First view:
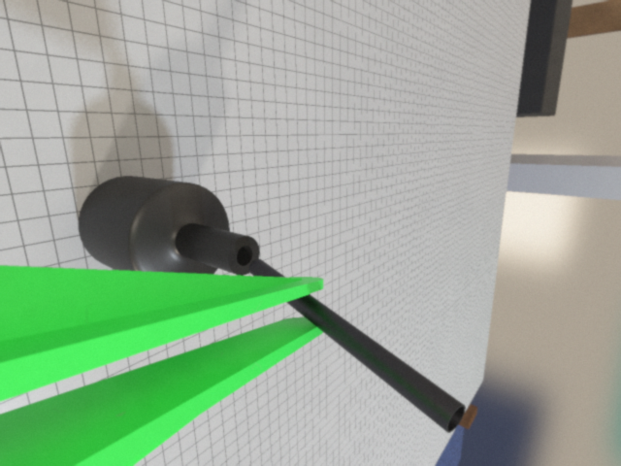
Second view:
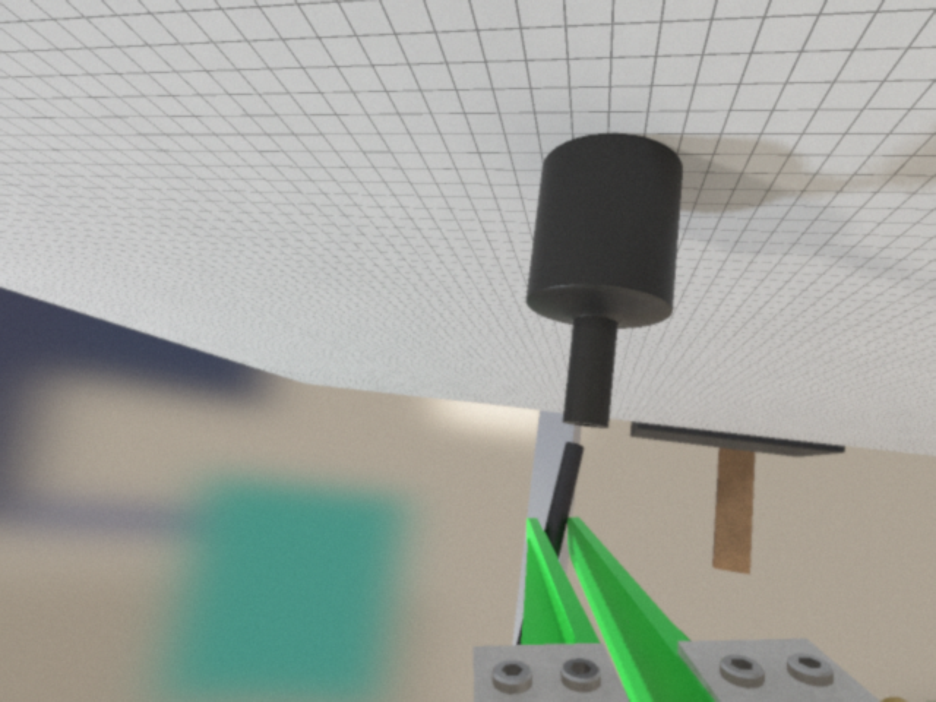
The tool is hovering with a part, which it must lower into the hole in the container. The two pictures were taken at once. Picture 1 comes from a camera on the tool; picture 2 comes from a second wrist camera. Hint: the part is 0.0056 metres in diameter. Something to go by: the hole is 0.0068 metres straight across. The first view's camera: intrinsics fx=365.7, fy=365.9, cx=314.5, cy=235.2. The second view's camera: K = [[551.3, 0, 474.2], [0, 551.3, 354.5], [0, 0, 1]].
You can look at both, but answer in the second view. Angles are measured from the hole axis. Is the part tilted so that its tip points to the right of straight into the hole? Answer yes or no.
yes
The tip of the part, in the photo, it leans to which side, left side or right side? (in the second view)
right
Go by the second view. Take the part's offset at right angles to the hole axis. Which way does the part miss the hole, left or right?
left
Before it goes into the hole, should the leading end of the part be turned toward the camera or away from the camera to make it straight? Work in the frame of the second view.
toward
